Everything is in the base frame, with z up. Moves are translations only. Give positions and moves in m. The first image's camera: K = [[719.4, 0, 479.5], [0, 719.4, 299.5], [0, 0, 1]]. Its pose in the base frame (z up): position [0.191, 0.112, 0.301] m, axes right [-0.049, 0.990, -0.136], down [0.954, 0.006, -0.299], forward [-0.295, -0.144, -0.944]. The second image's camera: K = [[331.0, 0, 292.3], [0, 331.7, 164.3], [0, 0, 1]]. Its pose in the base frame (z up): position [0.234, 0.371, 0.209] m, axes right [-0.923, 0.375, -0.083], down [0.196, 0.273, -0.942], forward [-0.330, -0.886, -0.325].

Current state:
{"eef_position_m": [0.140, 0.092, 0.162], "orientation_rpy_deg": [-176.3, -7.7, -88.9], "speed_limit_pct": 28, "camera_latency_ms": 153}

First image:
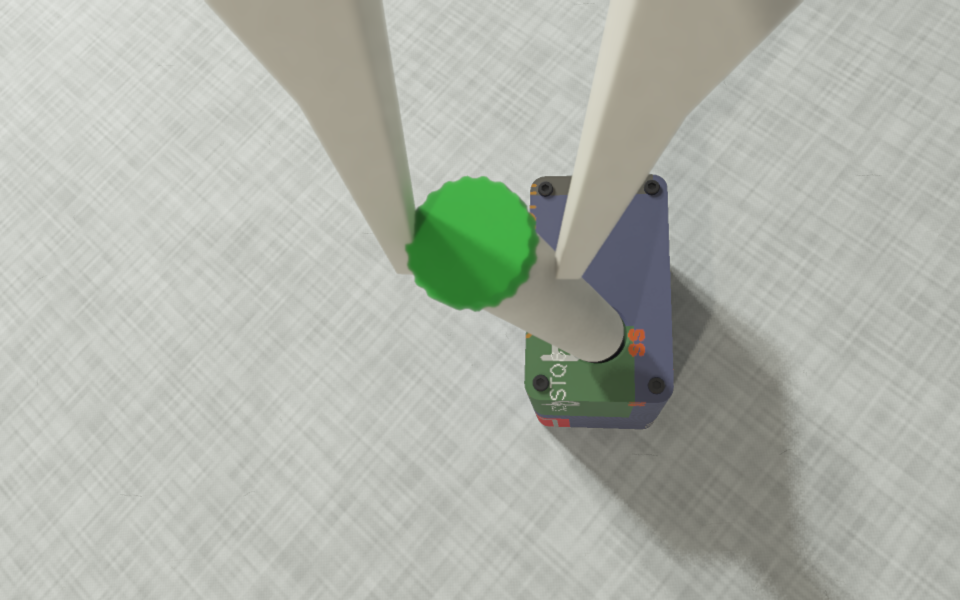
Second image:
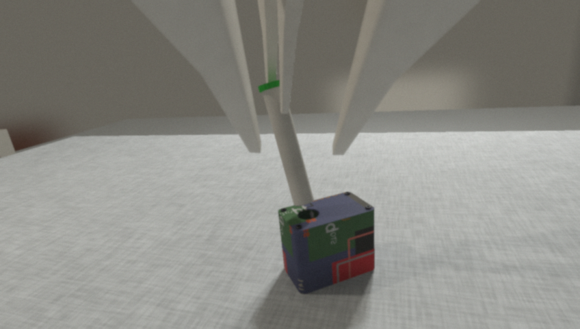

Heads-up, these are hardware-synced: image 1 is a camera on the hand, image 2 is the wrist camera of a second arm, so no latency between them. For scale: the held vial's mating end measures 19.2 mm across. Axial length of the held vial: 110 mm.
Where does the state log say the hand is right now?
[0.140, 0.092, 0.162]

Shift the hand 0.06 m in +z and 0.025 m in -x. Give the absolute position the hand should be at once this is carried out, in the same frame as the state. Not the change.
[0.115, 0.092, 0.222]

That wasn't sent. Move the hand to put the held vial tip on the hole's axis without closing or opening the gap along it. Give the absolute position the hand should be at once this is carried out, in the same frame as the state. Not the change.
[0.138, 0.093, 0.162]
